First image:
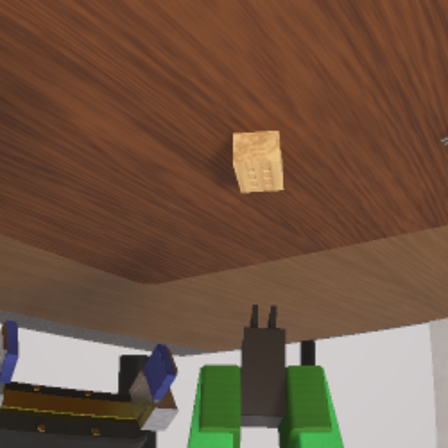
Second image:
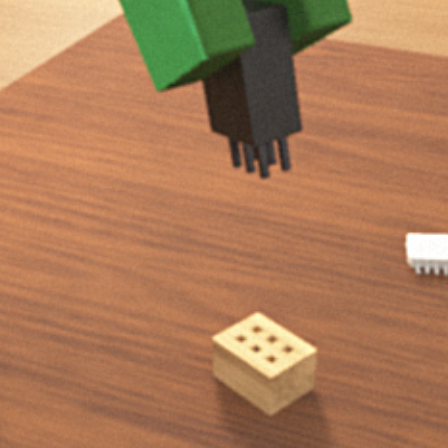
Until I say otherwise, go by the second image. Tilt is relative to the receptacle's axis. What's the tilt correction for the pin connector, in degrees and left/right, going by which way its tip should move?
9° left

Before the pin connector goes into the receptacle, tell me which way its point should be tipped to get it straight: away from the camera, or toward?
Away

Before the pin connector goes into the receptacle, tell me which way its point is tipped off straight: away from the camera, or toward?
Toward

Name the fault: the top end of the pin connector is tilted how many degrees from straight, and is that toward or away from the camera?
8 degrees away from the camera

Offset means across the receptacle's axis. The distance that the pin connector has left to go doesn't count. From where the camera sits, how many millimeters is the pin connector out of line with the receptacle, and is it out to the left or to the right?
0.7 mm, to the left

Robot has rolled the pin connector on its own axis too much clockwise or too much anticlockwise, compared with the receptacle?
clockwise

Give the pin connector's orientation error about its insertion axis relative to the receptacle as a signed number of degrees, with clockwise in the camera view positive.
9°

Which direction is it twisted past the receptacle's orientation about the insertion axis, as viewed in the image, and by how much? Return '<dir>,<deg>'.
clockwise,9
